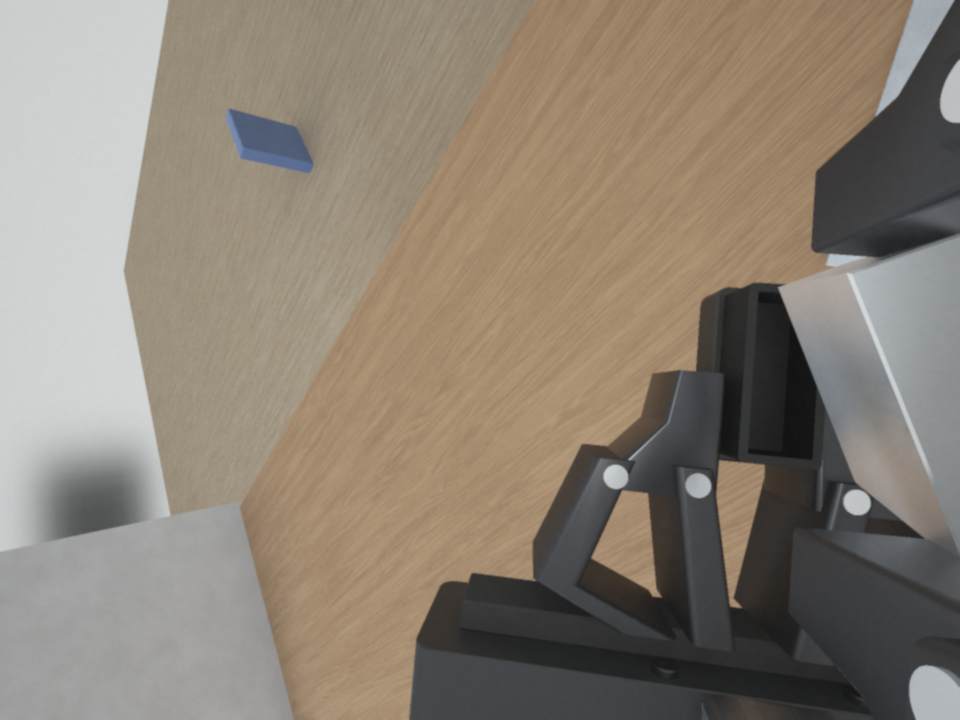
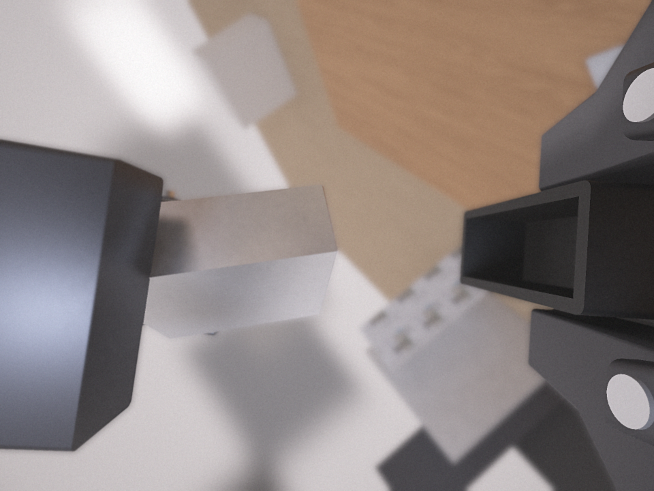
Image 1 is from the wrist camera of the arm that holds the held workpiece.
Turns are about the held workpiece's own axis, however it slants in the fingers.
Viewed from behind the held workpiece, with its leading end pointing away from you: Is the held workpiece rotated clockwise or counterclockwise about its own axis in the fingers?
counterclockwise
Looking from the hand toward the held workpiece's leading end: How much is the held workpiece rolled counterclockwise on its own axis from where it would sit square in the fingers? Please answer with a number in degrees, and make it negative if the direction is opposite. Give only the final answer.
23.9
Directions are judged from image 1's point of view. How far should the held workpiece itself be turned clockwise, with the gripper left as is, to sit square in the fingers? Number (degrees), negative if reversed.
23.9
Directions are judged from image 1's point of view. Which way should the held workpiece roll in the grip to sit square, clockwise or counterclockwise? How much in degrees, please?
23.9° clockwise
